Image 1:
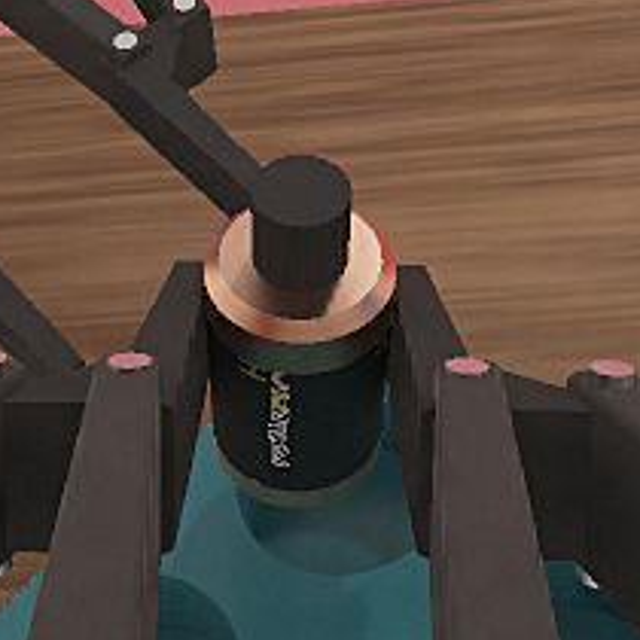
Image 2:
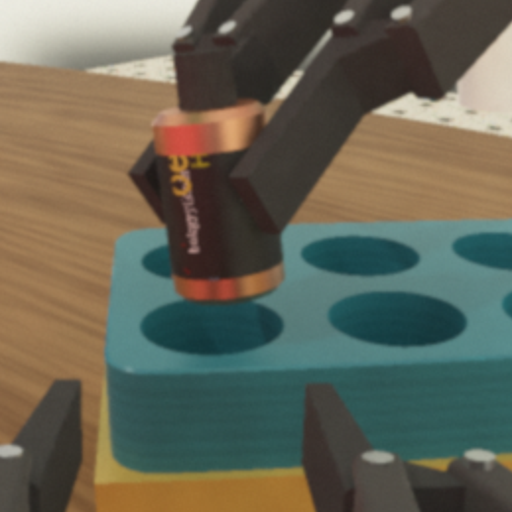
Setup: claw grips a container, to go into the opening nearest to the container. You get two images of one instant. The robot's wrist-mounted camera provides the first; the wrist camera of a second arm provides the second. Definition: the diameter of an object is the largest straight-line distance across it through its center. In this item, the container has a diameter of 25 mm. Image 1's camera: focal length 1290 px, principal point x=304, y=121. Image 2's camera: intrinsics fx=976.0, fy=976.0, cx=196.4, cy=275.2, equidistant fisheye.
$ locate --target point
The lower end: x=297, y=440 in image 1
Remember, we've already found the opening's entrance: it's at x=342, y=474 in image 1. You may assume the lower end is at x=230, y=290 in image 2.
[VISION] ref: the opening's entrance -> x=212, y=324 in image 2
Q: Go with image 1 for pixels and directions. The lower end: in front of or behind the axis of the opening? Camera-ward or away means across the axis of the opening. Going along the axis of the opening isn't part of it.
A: behind
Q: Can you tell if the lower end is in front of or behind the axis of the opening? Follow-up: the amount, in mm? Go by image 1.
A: 1.0 mm behind
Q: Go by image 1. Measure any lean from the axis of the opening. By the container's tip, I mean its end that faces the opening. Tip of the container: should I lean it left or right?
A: Right.
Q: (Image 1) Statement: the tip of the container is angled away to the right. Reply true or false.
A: false
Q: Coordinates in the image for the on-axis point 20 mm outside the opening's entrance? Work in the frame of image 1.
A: x=327, y=398
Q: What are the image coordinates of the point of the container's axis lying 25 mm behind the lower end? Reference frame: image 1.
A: x=298, y=335
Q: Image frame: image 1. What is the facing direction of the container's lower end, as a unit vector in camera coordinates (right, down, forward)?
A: [-0.01, 0.74, 0.67]
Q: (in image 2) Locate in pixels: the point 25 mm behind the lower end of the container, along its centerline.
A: x=217, y=181
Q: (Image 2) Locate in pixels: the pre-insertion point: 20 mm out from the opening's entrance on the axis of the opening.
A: x=211, y=242
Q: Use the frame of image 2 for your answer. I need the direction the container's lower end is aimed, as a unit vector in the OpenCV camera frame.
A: [0.12, 0.96, 0.27]
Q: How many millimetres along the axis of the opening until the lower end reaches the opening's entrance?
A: 9.9 mm
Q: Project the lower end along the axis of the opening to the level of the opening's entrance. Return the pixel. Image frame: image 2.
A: x=231, y=330
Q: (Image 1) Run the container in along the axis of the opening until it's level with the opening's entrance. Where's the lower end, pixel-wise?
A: x=305, y=476
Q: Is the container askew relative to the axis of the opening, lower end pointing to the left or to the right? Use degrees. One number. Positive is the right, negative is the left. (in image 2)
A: 6
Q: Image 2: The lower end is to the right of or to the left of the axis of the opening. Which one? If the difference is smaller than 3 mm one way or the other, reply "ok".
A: right
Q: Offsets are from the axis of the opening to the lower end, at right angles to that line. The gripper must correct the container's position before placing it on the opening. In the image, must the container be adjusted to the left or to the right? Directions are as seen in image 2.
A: To the left
